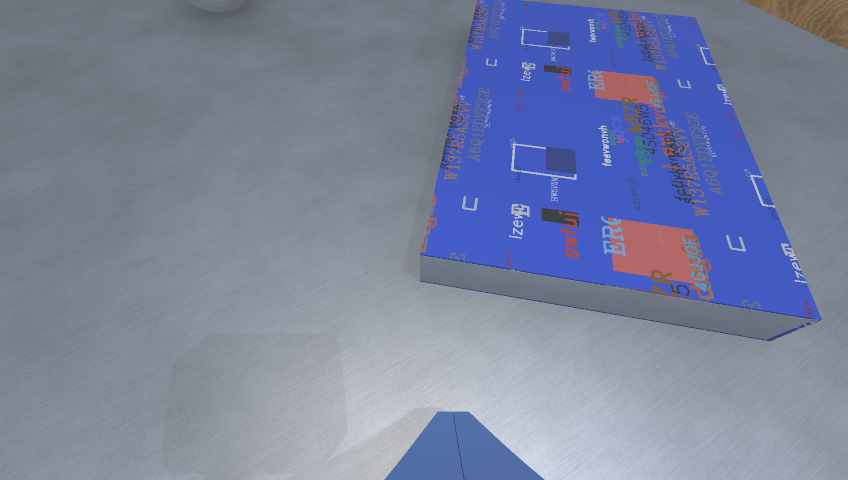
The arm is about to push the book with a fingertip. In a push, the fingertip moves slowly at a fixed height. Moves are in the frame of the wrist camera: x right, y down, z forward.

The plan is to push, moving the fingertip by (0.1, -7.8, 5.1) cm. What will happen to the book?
It slides, and turns clockwise by about 10° (seen from above).

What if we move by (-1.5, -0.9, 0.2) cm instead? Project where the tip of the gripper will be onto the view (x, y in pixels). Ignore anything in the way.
(405, 394)

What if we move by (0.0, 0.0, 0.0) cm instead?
(452, 427)
